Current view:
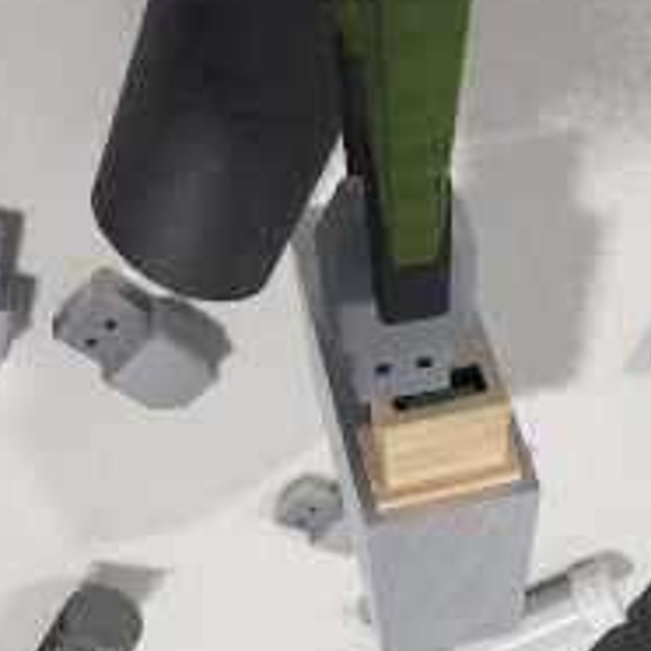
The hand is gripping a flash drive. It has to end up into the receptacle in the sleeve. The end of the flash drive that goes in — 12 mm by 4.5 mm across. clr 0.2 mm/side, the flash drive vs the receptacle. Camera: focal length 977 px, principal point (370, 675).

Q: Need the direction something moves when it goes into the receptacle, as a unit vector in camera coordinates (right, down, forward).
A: [0.07, 0.42, 0.91]
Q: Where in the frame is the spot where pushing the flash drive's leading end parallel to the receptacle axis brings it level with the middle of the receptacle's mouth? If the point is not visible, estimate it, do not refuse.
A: (402, 394)
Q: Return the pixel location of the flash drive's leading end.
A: (402, 384)
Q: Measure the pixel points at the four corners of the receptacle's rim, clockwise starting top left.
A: (388, 383), (478, 363), (488, 391), (396, 411)
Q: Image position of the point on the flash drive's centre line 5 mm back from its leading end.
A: (400, 356)
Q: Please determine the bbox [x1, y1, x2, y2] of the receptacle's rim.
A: [388, 363, 488, 411]
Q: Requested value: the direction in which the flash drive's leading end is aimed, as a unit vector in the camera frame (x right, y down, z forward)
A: [0.07, 0.42, 0.91]
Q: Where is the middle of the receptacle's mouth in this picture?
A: (438, 387)
